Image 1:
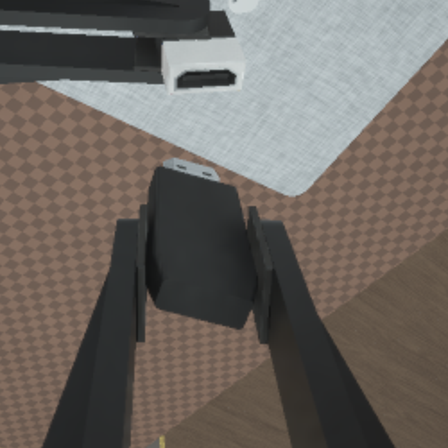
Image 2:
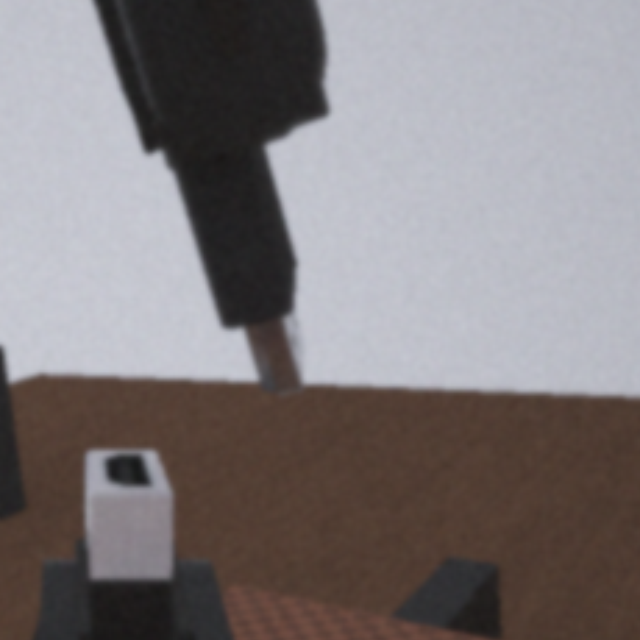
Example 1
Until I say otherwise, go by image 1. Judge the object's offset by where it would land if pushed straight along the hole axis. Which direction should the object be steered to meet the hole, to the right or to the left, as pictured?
It should be steered to the right.
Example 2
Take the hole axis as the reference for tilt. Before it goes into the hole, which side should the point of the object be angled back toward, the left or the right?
It should be angled back toward the left.
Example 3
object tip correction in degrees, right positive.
-3
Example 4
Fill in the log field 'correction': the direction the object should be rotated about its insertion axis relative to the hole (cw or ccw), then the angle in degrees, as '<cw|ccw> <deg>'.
ccw 16
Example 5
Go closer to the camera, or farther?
Closer.
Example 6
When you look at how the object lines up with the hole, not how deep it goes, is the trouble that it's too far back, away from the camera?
Yes
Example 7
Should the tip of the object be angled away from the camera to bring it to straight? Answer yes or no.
no
